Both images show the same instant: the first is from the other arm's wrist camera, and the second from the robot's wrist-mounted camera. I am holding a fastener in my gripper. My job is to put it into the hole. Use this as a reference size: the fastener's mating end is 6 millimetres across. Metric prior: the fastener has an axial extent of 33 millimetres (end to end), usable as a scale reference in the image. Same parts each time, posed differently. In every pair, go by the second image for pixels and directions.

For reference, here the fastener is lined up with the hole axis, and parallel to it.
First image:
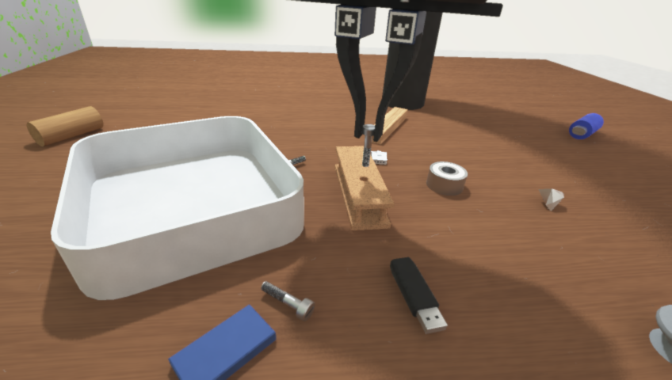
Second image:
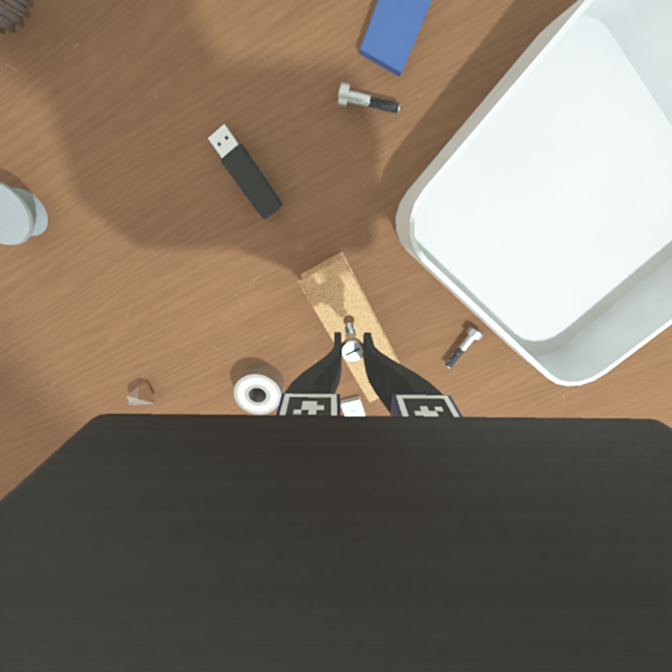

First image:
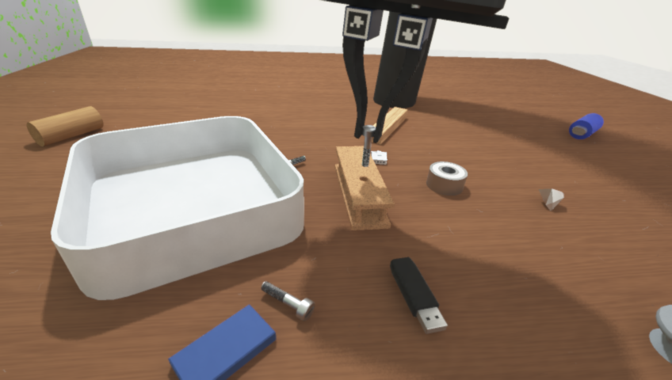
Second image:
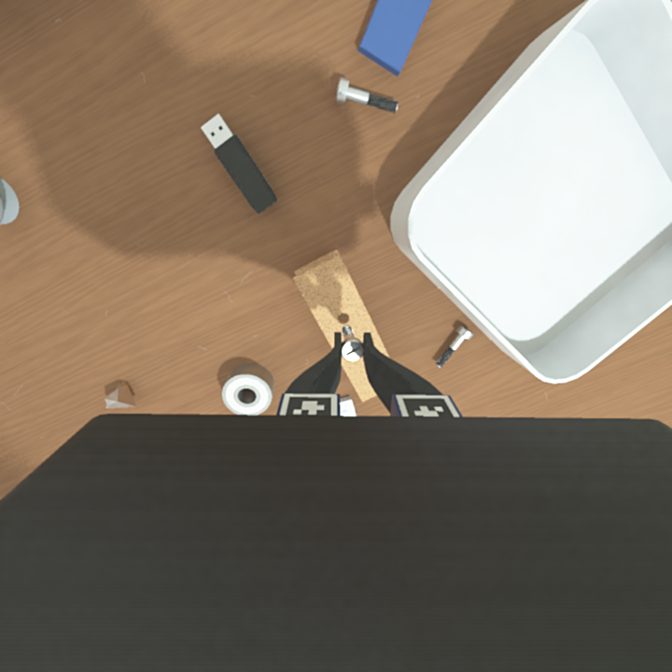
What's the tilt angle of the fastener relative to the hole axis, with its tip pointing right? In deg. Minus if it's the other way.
0
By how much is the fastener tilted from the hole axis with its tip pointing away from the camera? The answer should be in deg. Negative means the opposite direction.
2
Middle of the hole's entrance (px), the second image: [343, 318]
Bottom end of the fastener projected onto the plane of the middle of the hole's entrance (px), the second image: [344, 323]
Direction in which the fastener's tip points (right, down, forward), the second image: [-0.06, -0.35, 0.94]
